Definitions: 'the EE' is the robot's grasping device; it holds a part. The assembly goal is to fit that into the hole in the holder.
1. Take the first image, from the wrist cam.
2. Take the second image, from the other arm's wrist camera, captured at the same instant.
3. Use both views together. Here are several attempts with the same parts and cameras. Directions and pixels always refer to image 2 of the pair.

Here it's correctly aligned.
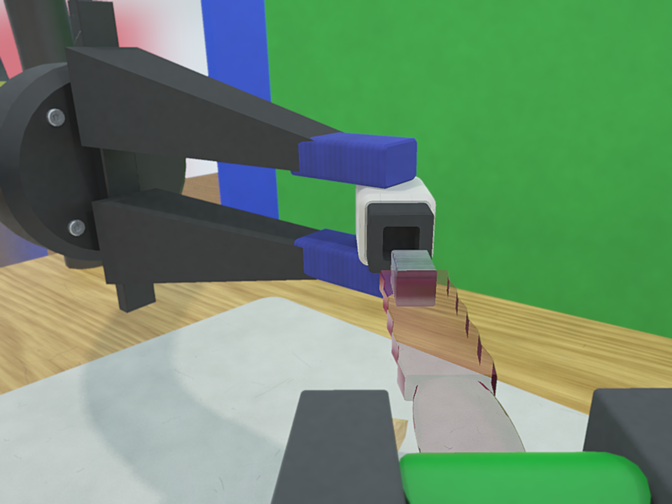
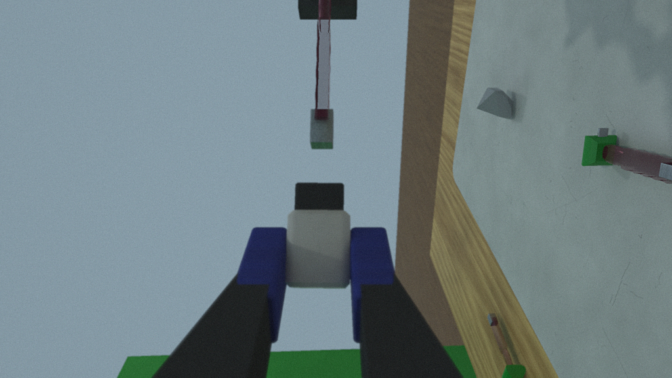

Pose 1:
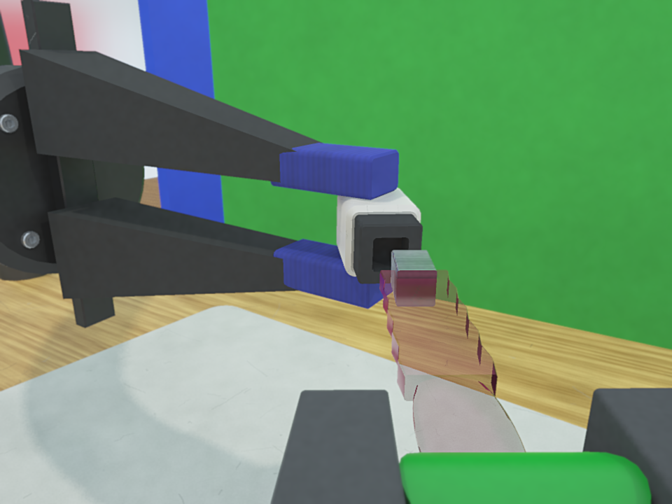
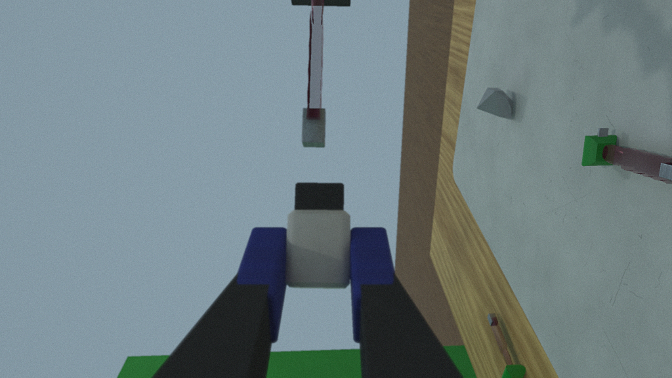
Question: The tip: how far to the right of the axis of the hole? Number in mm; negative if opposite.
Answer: -2
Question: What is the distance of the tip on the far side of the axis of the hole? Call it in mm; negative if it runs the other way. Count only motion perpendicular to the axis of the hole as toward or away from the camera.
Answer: 1
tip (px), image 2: (313, 144)
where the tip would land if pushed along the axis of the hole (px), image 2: (312, 188)

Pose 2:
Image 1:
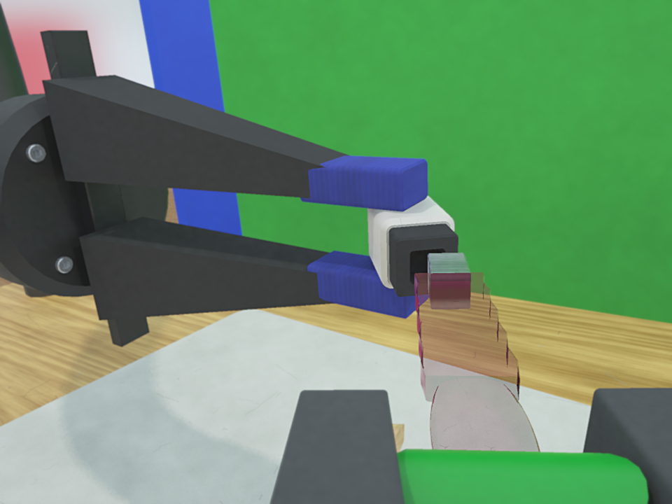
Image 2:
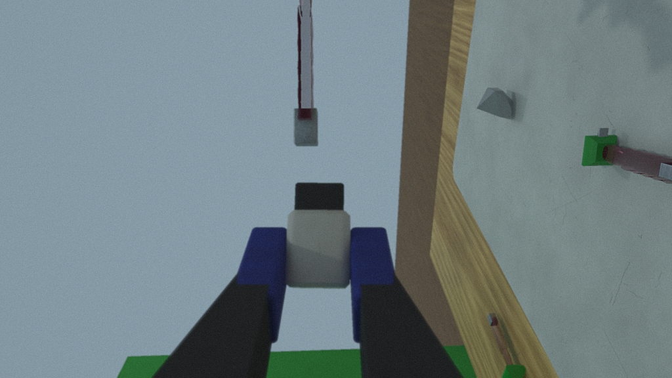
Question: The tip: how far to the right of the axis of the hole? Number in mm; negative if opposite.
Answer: -4
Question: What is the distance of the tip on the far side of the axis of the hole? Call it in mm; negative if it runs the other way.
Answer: 0
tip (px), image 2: (306, 144)
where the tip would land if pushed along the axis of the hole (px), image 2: (304, 187)

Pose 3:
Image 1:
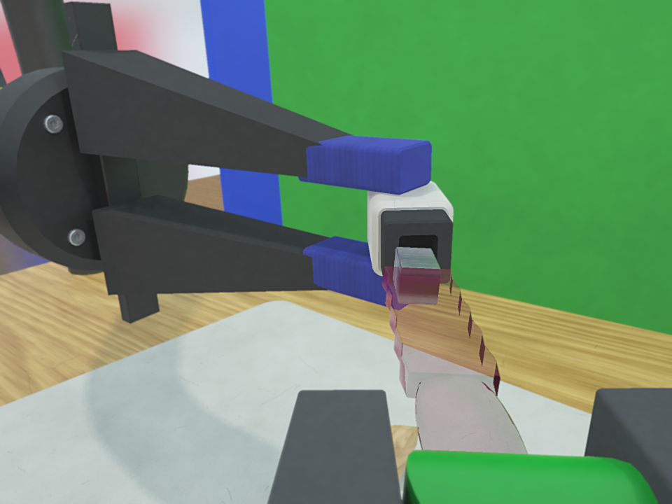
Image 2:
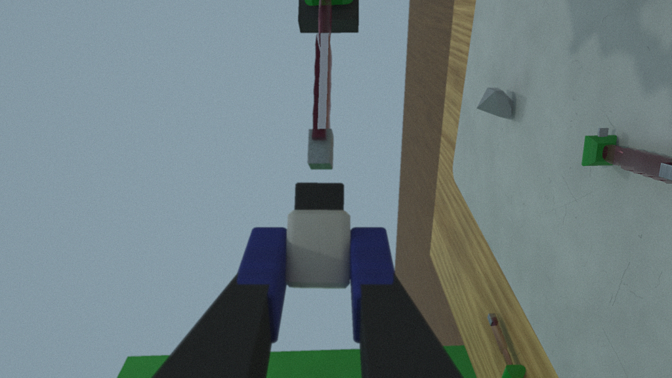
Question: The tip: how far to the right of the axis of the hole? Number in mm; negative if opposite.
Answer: 0
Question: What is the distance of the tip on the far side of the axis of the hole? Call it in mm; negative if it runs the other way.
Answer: -2
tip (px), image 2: (320, 166)
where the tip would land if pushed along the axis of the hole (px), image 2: (319, 186)

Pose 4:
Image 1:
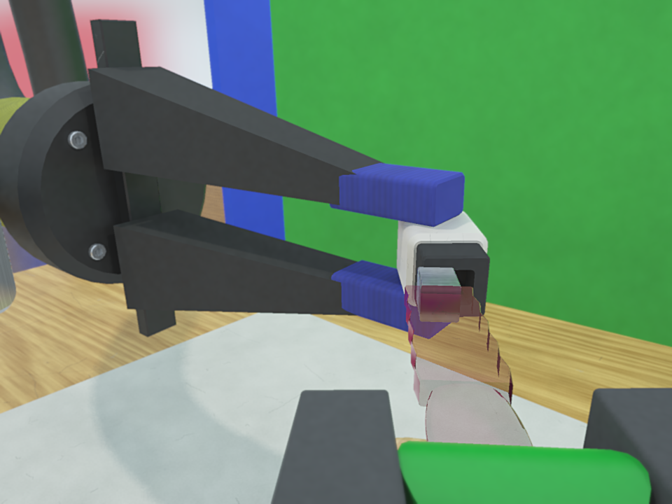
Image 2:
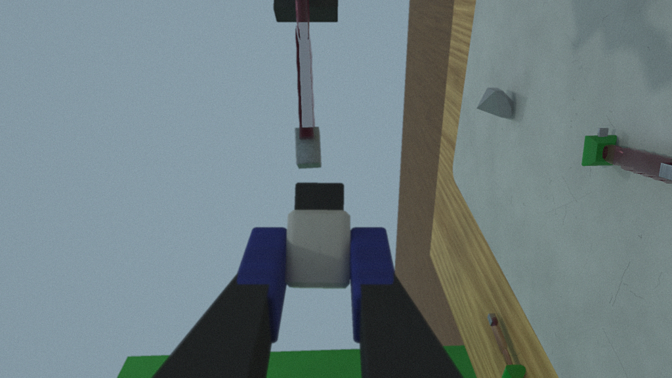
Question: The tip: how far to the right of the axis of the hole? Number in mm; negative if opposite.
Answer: -3
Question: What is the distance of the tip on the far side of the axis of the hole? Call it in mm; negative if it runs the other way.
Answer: -4
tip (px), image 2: (309, 165)
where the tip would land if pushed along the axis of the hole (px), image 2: (308, 183)

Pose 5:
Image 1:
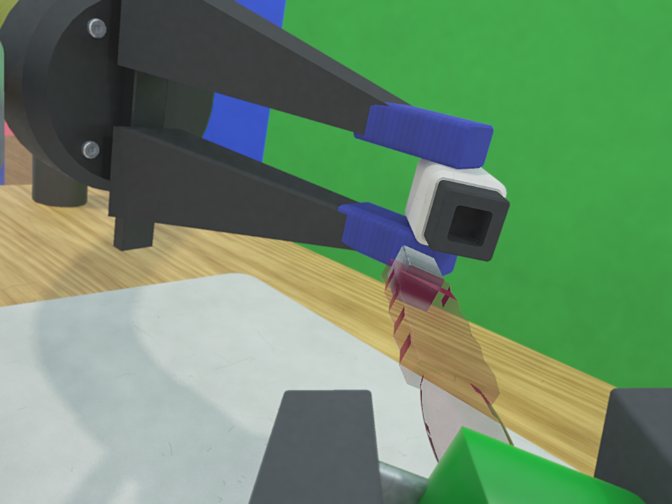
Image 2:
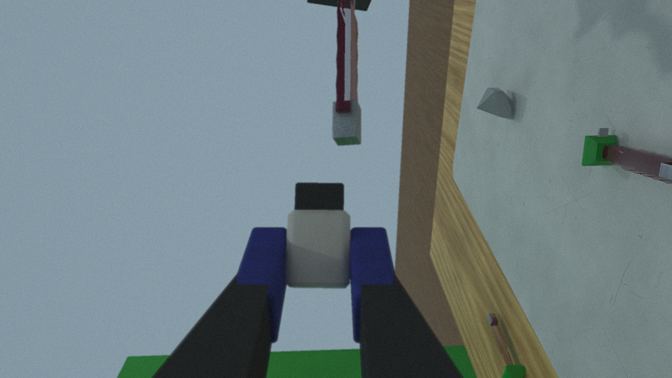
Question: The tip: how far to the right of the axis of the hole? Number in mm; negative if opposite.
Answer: 6
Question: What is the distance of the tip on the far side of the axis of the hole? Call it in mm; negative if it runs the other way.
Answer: -10
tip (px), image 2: (346, 141)
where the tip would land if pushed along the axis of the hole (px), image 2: (346, 177)
